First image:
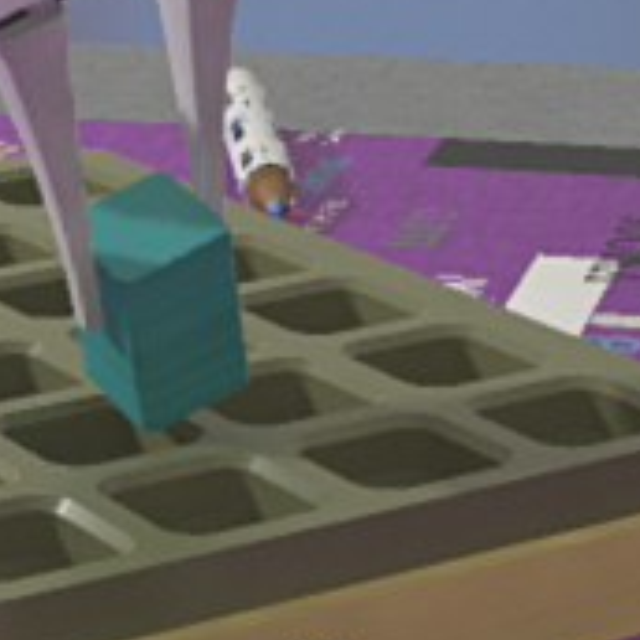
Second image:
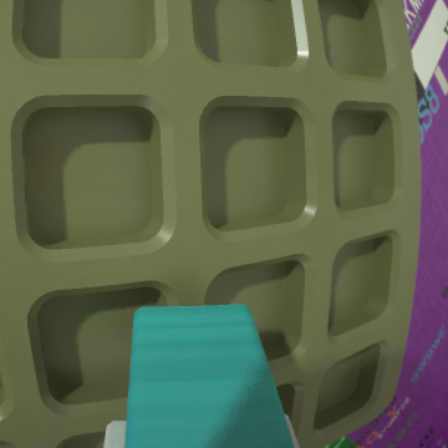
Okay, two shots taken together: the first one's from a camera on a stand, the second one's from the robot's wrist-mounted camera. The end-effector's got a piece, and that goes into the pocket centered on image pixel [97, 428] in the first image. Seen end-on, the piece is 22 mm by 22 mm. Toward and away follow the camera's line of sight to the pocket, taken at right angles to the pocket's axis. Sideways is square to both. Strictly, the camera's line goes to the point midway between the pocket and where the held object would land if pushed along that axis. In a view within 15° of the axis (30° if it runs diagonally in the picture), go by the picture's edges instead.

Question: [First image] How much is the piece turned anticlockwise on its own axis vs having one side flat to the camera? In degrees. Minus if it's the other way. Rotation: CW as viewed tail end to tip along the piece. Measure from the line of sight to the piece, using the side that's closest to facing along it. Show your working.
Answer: Across its tip, its midline runs from (116, 403) to (217, 350)
Square to the camera, that would run from (106, 386) to (227, 367)
So it's rolled about 27° anticlockwise
So: 27

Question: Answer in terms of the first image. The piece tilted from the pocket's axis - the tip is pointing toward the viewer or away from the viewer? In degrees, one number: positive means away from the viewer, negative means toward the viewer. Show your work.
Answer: If it were straight, the piece would be seen about 71° from end-on
It's seen about 48° from end-on
Its tail end leans 71 - 48 = 23° toward the viewer, so its tip points away from the viewer
So: 23

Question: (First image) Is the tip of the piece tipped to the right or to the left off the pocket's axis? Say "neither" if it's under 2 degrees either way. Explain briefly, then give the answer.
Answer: Tip at (167, 376)
30 mm back along its center line: (146, 244)
If it were straight, that would be at (164, 210)
The difference has a component of 19.5 px to the left
At about 5.93 px/mm, that's 19.5 / 5.93 = 3.3 mm
Its tail end leans asin(3.3 / 30) = 6° that way, so its tip points to the right
So: Right

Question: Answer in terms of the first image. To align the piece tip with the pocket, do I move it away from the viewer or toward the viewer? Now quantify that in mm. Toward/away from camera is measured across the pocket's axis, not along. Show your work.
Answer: The first image: tip at (167, 376), pocket at (97, 428)
The second image: tip at (190, 345), pocket at (109, 354)
Let g be the gap along the axis, d the offset away from the first image's camera, and s the offset to the right in the first image
s ≈ 12.2 mm
In the first image it looks 8.7 mm out along the axis: 0.94 g + 0.34 d = 8.7
In the second image it looks 4.5 mm out along the axis: 0.51 g - 0.61 d + 0.6 s = 4.5
Solving: g = 5.8 mm, d = 9.5 mm
So: Toward, 9.5 mm
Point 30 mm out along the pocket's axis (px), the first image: (93, 261)
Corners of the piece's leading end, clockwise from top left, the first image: (83, 372), (184, 320), (251, 381), (149, 435)
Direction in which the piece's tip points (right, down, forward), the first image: [0.18, 0.76, 0.63]
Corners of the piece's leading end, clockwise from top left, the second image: (135, 306), (249, 303), (235, 375), (138, 378)
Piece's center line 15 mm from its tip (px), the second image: (196, 404)
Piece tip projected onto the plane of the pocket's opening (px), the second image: (179, 334)
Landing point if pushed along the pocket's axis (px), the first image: (167, 408)

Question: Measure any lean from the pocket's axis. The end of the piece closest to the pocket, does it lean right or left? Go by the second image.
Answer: It leans right.

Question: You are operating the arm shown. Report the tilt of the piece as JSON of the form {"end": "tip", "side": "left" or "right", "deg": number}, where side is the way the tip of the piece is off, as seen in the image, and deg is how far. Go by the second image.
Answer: {"end": "tip", "side": "right", "deg": 22}
